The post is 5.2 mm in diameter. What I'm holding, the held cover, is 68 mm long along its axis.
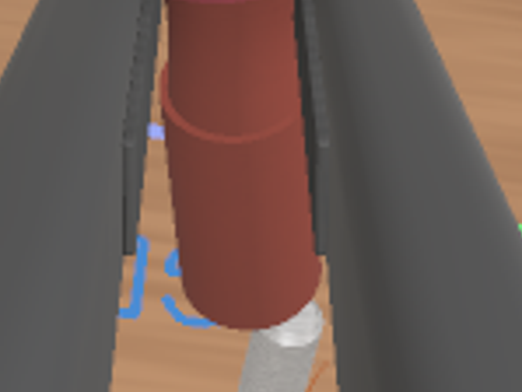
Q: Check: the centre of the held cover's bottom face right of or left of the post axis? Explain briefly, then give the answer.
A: Bottom at (251, 272), post at (291, 311)
Gap along the axis ≈ 1.7 mm
Pushed straight on, it lands at (248, 286)
Its miss has a component of 48.4 px left
Scale that way ≈ 13.2 px/mm
Offset = 48.4 / 13.2 = 3.7 mm
Answer: left
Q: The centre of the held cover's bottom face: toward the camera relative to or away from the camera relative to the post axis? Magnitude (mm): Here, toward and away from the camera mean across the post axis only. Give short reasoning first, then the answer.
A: Bottom at (251, 272), post at (291, 311)
Gap along the axis ≈ 1.7 mm
Pushed straight on, it lands at (248, 286)
Its miss has a component of 13.7 px away from the camera
Scale that way ≈ 10.95 px/mm
Offset = 13.7 / 10.95 = 1.3 mm
Answer: away, 1.3 mm
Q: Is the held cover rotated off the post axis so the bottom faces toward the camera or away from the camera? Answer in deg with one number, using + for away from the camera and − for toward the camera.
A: +3
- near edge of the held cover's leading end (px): (236, 332)
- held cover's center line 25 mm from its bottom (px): (233, 43)
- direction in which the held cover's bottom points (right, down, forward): [0.04, 0.79, 0.61]
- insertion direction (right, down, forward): [-0.15, 0.79, 0.59]
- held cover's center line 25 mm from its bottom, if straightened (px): (304, 42)
